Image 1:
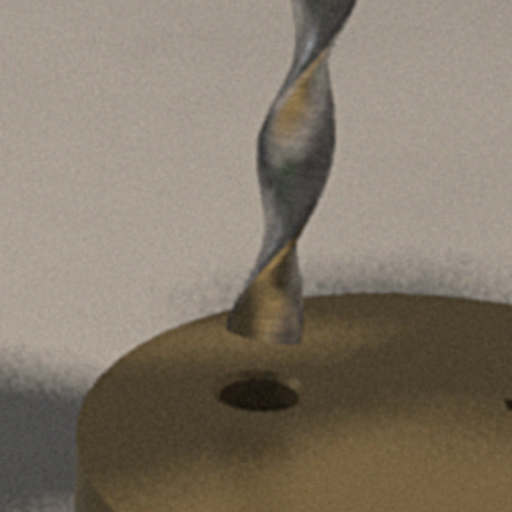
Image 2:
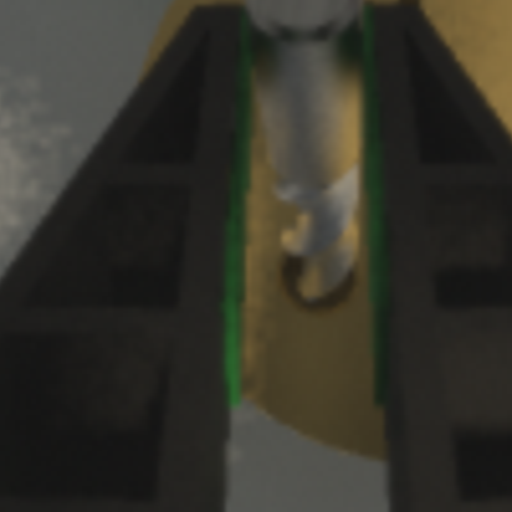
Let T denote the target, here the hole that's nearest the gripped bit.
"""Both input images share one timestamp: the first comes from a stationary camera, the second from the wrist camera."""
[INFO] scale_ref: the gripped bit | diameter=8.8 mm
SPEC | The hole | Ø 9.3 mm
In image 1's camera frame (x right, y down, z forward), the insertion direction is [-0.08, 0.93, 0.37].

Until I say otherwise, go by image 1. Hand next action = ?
Tilt the gripped bit's top 6° to the left and 3° toward the viewer, pivoting on its lower end. Then guide it straight in.
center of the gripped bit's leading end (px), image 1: (263, 335)
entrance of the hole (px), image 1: (259, 390)
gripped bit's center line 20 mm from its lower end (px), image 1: (291, 170)
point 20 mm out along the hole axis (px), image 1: (268, 230)
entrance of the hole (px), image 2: (319, 273)
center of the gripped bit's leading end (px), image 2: (321, 266)
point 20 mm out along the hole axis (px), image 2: (319, 253)
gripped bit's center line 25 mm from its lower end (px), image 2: (317, 212)
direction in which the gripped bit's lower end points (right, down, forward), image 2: [0.02, 0.37, 0.93]
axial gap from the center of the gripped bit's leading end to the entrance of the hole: 7.1 mm
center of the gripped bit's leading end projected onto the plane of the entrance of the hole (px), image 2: (321, 272)
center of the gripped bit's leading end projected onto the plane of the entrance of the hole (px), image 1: (260, 391)
